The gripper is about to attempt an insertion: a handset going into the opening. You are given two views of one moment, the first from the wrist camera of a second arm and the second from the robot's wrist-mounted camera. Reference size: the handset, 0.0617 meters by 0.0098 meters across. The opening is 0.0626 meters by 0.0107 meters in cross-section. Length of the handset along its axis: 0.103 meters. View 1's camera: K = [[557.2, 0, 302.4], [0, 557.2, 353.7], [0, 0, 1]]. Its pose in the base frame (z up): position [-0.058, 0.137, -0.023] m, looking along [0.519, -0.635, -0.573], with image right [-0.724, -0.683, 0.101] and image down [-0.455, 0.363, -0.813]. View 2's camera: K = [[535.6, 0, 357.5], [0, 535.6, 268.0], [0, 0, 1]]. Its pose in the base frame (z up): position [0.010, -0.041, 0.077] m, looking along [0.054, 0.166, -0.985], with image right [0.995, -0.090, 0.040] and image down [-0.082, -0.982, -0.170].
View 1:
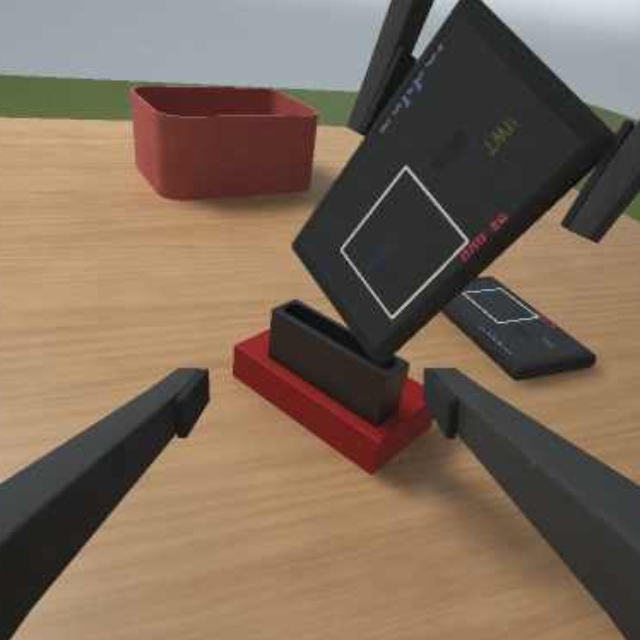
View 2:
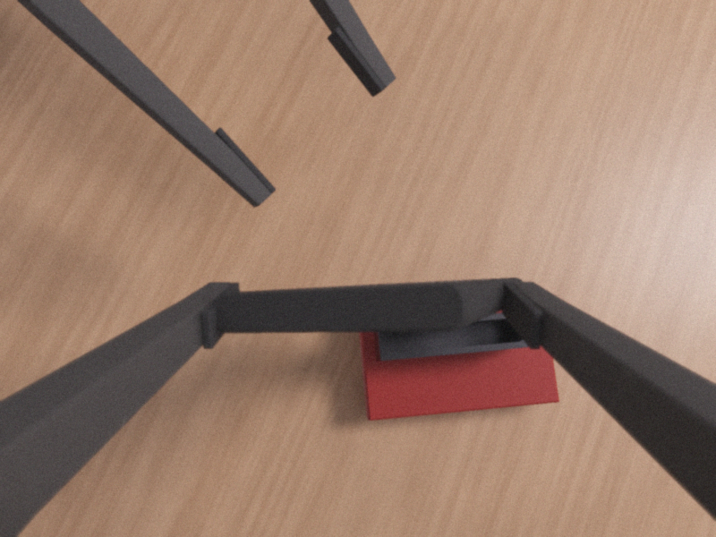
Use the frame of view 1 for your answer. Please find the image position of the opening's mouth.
(337, 334)

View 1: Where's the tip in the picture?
(337, 300)

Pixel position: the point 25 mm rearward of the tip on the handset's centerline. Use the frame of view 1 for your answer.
(374, 258)

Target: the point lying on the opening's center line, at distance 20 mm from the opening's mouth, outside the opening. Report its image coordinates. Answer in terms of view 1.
(344, 295)

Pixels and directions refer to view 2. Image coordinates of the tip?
(444, 293)

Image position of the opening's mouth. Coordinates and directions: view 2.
(456, 335)

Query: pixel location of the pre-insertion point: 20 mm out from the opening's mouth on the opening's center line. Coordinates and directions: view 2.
(467, 332)

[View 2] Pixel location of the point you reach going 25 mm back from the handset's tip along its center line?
(426, 295)

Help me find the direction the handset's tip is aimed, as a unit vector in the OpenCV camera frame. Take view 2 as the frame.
[0.40, 0.01, 0.92]

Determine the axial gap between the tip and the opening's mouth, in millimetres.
26.8

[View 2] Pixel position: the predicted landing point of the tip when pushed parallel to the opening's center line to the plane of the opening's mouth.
(432, 300)

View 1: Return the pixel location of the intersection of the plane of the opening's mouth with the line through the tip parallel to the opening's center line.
(328, 356)

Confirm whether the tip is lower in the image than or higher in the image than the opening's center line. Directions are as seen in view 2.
Higher

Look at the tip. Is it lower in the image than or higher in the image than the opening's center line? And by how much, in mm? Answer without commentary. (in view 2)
15.1 mm higher

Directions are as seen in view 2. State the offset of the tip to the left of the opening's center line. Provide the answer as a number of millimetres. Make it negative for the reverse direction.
10.0

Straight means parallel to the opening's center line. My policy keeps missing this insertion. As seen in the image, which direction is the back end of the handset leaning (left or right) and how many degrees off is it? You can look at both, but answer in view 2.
Left, 26 degrees

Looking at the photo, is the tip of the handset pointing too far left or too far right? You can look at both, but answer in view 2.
It's pointing too far right.

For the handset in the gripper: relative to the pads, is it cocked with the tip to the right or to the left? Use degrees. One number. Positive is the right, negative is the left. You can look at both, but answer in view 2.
22

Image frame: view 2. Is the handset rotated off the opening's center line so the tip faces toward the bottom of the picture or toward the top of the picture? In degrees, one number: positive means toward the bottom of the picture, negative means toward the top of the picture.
-9

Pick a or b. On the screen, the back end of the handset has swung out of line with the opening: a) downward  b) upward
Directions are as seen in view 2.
a

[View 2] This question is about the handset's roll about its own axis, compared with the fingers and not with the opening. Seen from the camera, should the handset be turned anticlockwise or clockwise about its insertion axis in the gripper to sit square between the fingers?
Clockwise

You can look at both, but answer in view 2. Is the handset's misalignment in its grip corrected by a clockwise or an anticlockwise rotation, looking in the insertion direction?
Clockwise

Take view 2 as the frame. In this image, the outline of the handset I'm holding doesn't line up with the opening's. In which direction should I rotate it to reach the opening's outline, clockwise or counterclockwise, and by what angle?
Counterclockwise, 4°.

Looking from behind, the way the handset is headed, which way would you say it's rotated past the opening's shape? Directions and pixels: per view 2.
Clockwise.
